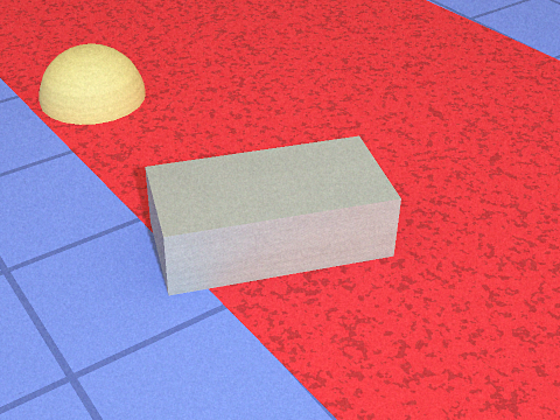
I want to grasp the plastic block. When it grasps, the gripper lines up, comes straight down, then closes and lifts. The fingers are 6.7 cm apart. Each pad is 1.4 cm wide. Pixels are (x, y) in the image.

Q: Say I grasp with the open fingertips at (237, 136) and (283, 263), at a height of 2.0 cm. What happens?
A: It's held firmly, and lifts cleanly.
